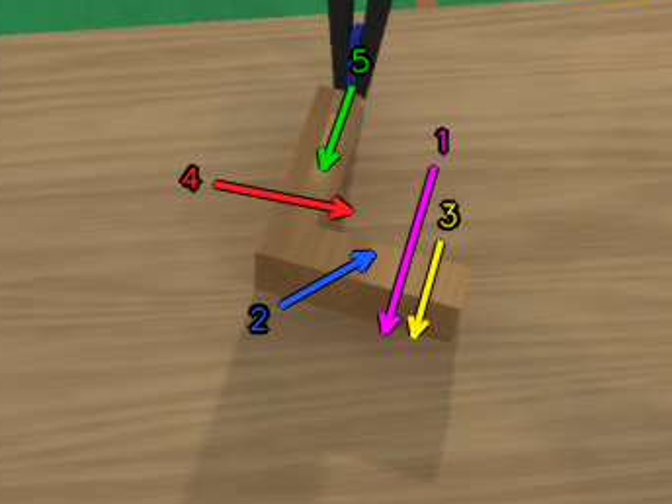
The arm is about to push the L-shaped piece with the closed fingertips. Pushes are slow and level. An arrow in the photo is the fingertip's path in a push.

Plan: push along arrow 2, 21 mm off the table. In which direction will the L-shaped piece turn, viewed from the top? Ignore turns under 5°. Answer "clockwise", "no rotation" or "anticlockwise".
anticlockwise
